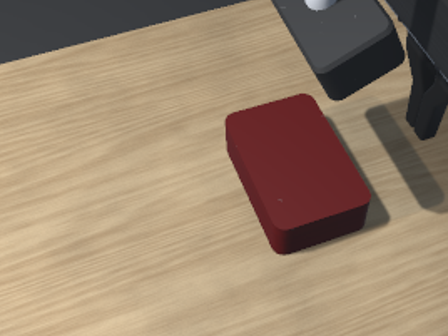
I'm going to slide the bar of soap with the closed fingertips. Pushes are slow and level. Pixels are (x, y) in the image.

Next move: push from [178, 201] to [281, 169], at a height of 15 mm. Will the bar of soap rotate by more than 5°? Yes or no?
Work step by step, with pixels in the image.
In the image, it goes mostly right.
The center of mass is at [294, 170]. Projected to the push's height, it's at [294, 165].
The push's line passes through the center of mass.
Pushing right, through the center of mass, slides it with almost no turn.
Answer: No
